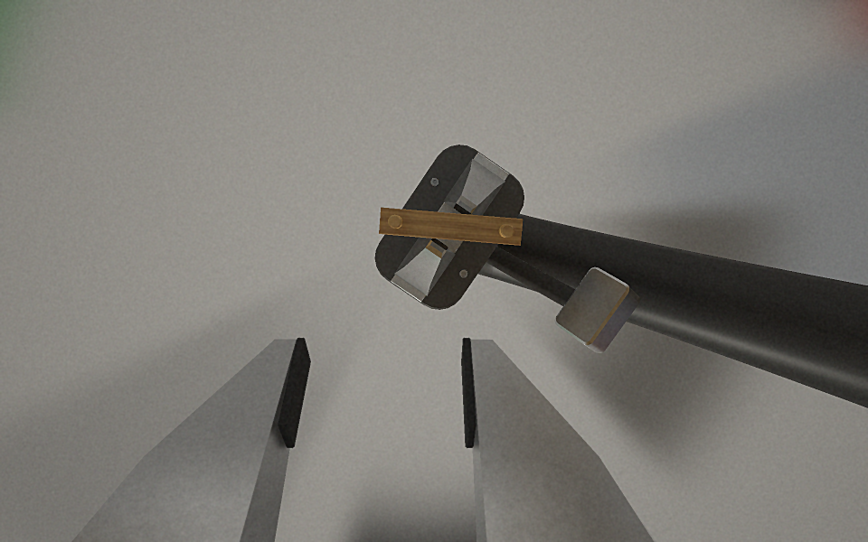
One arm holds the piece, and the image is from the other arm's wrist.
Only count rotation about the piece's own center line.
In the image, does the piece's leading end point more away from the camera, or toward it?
Toward
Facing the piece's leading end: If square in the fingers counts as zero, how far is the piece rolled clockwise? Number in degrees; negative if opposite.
-30
